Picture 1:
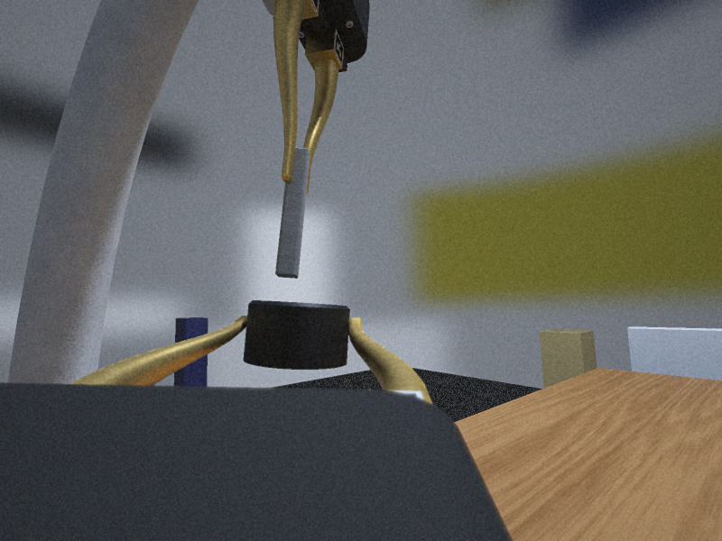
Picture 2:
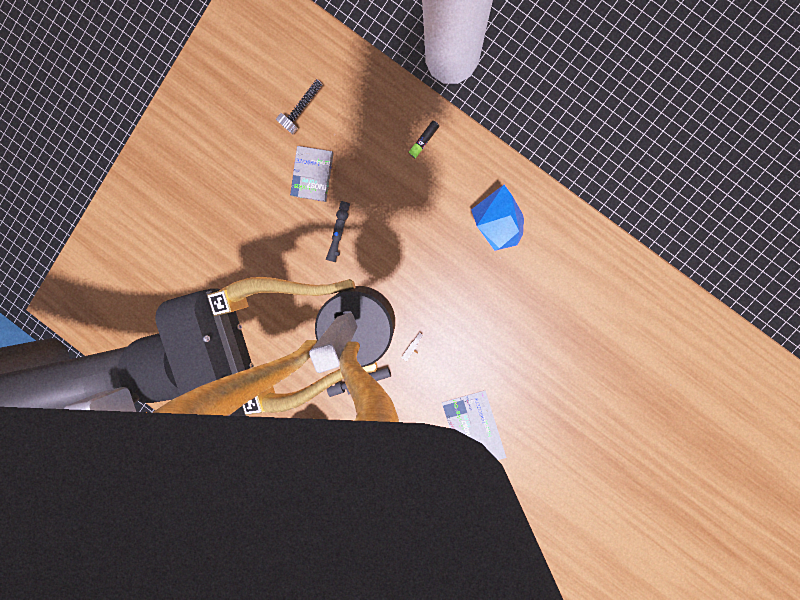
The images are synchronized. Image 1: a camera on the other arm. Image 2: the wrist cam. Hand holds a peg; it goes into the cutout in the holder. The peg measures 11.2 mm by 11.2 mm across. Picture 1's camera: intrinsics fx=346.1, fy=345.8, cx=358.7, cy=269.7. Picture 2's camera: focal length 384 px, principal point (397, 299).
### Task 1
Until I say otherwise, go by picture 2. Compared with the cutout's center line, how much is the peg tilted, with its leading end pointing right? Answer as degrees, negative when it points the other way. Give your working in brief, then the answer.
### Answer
Leading end at (346, 322)
50 mm back along its center line: (332, 345)
If it were straight, that would be at (327, 345)
The difference has a component of 5.2 px right
At about 2.01 px/mm, that's 5.2 / 2.01 = 2.6 mm
Its back end leans asin(2.6 / 50) = 3° that way, so its leading end points left
So: -3
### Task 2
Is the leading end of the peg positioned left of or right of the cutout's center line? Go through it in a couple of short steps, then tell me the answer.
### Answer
Leading end at (346, 322), cutout at (344, 320)
Gap along the axis ≈ 13.9 mm
Pushed straight in, it lands at (350, 318)
Its miss has a component of 6.6 px right
Scale that way ≈ 1.51 px/mm
Offset = 6.6 / 1.51 = 4.4 mm
So: right
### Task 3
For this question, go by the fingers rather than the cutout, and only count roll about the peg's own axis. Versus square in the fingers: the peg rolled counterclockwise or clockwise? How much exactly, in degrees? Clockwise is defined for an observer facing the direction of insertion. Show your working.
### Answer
Across its leading end, its midline runs from (344, 315) to (349, 330)
Square in the fingers, that would run from (347, 314) to (346, 330)
So it's rolled about 21° counterclockwise
So: counterclockwise, 21°
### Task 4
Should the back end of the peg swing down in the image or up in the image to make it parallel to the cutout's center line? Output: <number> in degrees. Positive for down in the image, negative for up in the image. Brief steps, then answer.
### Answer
Leading end at (346, 322)
50 mm back along its center line: (332, 345)
If it were straight, that would be at (327, 345)
The difference has a component of 0.3 px up in the image
At about 1.97 px/mm, that's 0.3 / 1.97 = 0.2 mm
Its back end leans asin(0.2 / 50) = 0° that way
So: 0
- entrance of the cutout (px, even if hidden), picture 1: (283, 302)
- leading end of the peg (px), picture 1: (286, 276)
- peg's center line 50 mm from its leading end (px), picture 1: (296, 188)
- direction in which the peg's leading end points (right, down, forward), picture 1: [-0.07, 0.98, -0.17]
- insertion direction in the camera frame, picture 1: [-0.06, 0.99, -0.12]
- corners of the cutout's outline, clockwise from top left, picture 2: (334, 313), (351, 311), (354, 328), (336, 330)
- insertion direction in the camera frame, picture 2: [0.06, -0.16, 0.99]
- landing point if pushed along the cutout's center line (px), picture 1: (284, 302)
